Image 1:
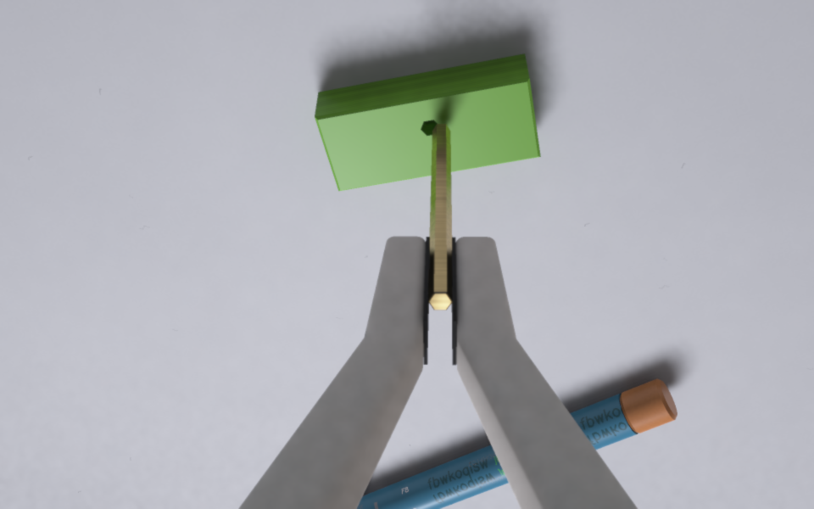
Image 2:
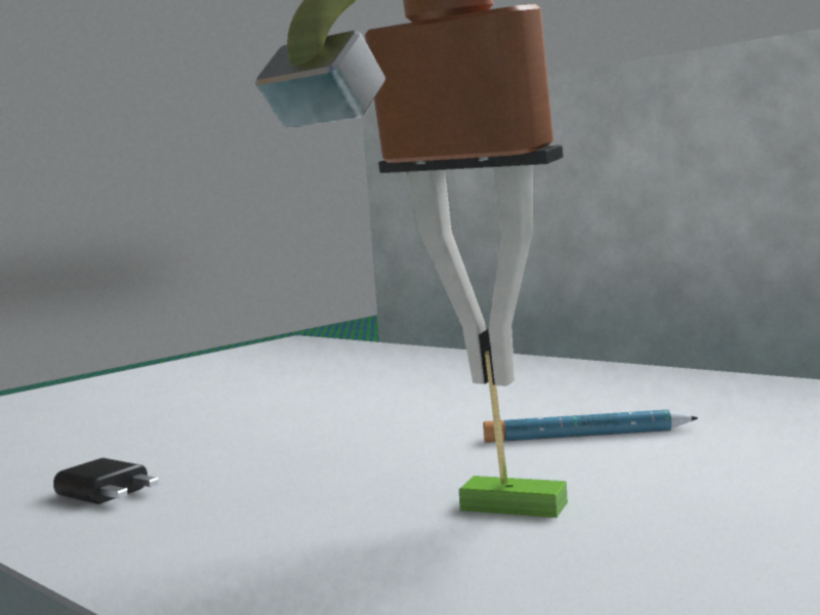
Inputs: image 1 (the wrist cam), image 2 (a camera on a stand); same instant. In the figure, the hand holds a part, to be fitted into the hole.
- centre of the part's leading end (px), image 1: (441, 130)
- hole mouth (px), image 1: (430, 127)
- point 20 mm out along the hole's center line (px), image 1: (431, 176)
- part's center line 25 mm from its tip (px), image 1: (441, 178)
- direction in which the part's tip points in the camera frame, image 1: [0.03, -0.53, 0.85]
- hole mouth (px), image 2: (509, 486)
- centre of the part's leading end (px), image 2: (504, 482)
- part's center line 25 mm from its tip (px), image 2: (499, 438)
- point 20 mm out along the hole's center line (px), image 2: (507, 448)
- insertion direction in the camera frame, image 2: [0.07, 0.99, 0.12]
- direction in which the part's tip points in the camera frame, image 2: [0.14, 0.96, 0.26]
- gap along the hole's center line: 2 mm
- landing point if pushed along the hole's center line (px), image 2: (504, 485)
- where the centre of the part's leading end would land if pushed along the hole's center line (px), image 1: (441, 126)

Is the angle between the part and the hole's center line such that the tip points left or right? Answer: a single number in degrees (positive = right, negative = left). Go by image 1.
1

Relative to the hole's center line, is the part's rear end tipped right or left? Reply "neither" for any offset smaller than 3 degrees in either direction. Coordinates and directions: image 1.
neither

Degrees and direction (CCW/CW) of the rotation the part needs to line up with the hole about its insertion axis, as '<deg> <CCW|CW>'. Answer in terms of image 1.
11 CCW

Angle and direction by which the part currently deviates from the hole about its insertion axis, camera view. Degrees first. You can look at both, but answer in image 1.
11° clockwise

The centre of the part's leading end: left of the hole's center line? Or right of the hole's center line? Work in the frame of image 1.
right

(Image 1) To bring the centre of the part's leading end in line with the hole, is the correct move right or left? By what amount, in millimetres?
left, 3 mm

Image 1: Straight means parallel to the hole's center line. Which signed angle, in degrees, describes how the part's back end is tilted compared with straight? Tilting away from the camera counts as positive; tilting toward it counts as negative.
-9°
